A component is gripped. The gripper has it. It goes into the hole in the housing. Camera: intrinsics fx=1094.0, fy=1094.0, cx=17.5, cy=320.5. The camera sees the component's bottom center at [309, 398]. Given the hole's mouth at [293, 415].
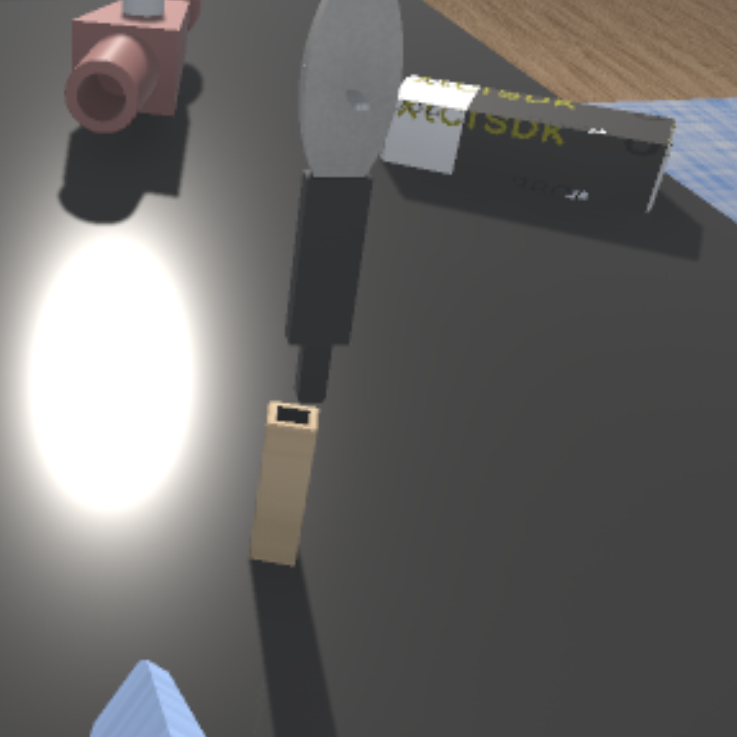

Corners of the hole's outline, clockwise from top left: [279, 406], [308, 411], [307, 424], [277, 419]
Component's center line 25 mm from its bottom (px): [328, 244]
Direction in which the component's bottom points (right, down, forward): [0.02, 0.88, 0.47]
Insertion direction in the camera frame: [0.02, 0.83, 0.55]
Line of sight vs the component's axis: 58°
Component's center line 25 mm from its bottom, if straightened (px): [332, 251]
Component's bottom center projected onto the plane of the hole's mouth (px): [305, 418]

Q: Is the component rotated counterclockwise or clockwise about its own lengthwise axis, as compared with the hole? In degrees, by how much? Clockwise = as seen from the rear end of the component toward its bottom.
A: Unclear from this view: probably between 17° clockwise and 20° counterclockwise. A closer look or another angle would help.

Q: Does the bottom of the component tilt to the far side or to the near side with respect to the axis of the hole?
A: Near side

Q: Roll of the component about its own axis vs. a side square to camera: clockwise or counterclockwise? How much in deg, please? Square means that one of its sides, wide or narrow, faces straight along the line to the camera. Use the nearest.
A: Unclear from this view: somewhere between 8° counterclockwise and 45° counterclockwise. I'd look again from closer, or from another side.

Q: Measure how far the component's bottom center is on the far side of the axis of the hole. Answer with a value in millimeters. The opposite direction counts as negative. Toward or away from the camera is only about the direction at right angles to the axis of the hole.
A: 0
